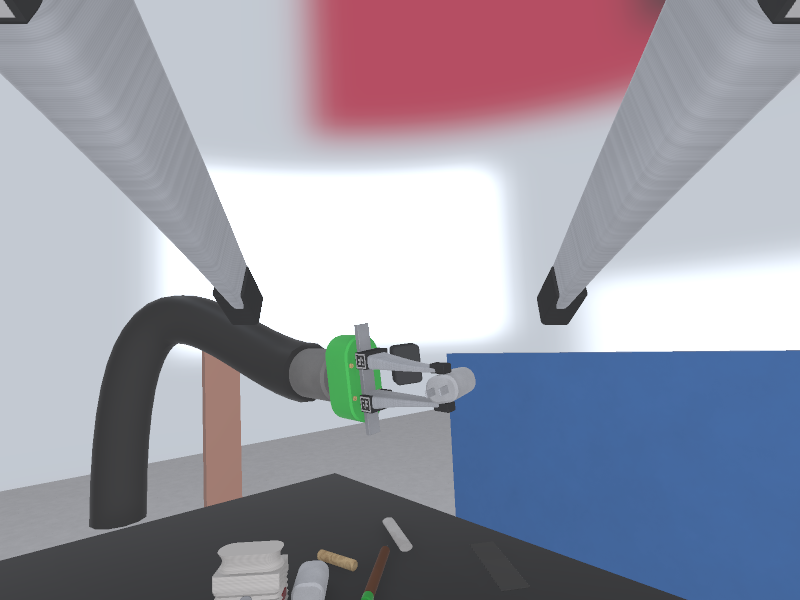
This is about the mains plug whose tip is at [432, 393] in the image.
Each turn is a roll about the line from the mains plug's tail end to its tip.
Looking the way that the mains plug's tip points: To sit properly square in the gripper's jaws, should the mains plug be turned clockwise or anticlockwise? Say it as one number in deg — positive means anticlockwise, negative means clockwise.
9.2
